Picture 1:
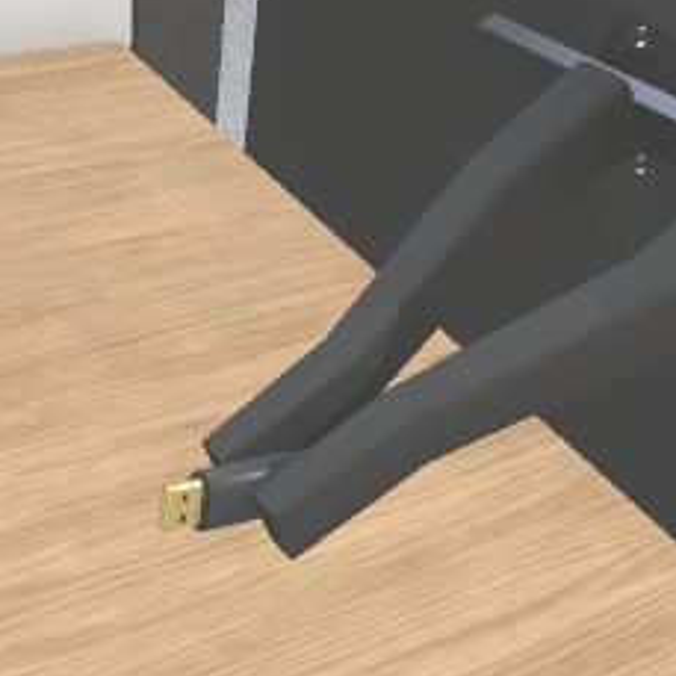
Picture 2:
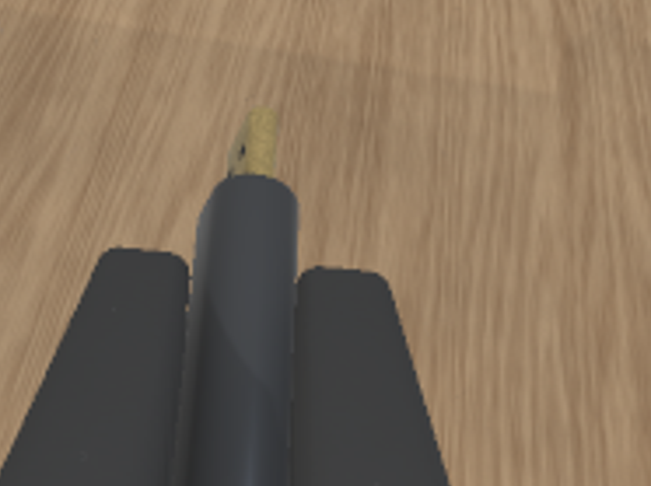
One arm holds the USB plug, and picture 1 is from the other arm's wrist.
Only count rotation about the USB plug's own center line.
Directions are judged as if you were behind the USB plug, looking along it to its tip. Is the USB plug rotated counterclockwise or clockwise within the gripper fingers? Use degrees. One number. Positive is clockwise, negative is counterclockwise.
15
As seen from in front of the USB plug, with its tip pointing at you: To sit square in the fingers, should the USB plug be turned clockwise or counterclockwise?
Clockwise
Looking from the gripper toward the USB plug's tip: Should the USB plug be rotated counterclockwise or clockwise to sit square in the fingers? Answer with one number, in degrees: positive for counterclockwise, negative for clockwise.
15
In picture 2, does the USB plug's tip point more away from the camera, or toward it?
Away
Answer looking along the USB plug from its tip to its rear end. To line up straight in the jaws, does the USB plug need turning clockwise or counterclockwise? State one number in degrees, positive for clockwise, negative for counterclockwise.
15
